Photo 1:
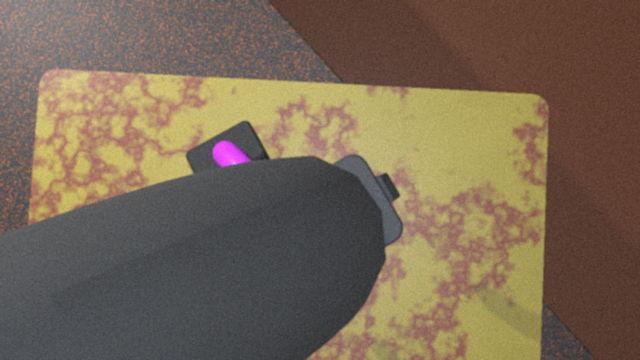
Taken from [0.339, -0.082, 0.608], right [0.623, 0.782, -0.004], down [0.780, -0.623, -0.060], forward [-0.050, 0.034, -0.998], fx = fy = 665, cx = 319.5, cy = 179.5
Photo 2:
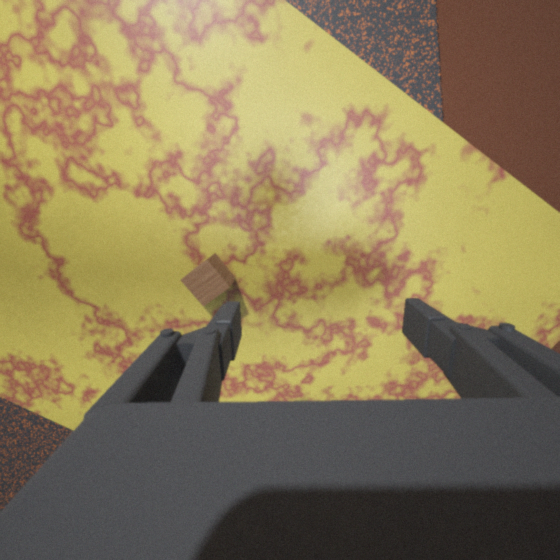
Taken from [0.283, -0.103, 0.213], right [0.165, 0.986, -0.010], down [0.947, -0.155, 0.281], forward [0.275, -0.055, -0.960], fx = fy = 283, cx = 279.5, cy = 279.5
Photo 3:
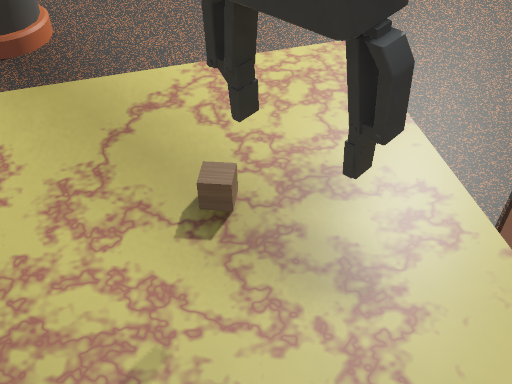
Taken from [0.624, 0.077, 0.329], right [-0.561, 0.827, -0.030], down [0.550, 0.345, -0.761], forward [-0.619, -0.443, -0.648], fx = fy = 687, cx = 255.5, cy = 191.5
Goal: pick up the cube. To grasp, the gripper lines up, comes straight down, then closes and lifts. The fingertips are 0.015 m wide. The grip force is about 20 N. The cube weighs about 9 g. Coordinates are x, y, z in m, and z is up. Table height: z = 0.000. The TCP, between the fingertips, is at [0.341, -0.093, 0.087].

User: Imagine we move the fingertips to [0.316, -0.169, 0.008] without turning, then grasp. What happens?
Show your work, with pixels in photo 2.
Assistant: Open fingertips: [150, 260] and [254, 257]
Their height above the table: 0.008 m
Way in: clear.
The fingers overlap it by 0.017 m from their tips.
They meet a corner or a slope.
That's too steep for friction to hold.
Answer: It slips out as the fingers close.

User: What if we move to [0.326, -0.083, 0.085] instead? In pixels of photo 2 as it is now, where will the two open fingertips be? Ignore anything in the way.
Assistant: [256, 285] and [420, 281]

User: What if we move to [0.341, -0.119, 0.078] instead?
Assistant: [195, 318] and [345, 316]
